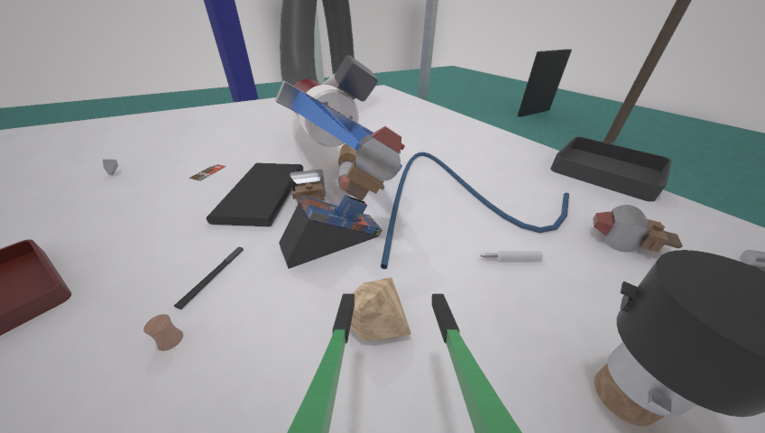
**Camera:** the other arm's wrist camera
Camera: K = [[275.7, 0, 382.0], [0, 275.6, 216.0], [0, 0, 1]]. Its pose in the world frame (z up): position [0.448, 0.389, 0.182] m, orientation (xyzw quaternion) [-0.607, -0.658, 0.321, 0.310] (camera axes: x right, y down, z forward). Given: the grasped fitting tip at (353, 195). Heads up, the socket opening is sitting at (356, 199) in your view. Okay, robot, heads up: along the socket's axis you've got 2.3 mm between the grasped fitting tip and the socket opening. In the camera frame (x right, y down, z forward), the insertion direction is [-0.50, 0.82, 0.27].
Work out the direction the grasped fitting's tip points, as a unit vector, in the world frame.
[0.24, -0.50, -0.83]
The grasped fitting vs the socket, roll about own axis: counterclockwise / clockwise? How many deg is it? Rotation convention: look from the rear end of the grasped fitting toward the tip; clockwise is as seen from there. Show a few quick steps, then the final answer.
Across its tip, its midline runs from (345, 190) to (362, 200)
Matched to the socket, that would run from (345, 193) to (361, 198)
So it's rolled about 28° clockwise
Answer: 28° clockwise
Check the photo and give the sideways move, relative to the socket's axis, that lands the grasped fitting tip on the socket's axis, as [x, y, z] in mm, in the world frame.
[0.0, 3.6, -2.0]
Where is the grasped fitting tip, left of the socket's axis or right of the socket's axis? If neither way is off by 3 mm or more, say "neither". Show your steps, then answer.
Tip at (353, 195), socket at (356, 199)
Gap along the axis ≈ 2.3 mm
Pushed straight in, it lands at (352, 197)
Its miss has a component of 4.5 px left
Scale that way ≈ 1.11 px/mm
Offset = 4.5 / 1.11 = 4.1 mm
Answer: Left
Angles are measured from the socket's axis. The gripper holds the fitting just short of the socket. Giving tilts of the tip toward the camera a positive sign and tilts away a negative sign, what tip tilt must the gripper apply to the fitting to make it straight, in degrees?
+4°
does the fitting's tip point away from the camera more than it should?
yes
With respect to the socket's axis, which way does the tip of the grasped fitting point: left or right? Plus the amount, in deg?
2° left
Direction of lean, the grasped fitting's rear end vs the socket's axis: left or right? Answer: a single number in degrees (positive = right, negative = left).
+2
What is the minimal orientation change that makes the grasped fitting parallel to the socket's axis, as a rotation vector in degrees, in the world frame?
[1, -4, 3]
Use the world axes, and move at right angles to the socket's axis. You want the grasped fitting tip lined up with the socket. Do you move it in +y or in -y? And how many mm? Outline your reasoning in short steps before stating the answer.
Move right ≈ 4.1 mm, along [0.14, 0.88, -0.45]
Move away from the camera ≈ 0.5 mm, along [-0.94, -0.03, -0.34]
y: 4.1 × 0.88 + 0.5 × -0.03 = 3.6 mm
Answer: 3.6 mm +y
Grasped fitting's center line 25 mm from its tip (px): (368, 172)
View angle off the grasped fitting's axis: 71°
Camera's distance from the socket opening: 25.1 cm
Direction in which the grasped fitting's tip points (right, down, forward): [-0.53, 0.78, 0.34]
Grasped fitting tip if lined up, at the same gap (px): (357, 197)
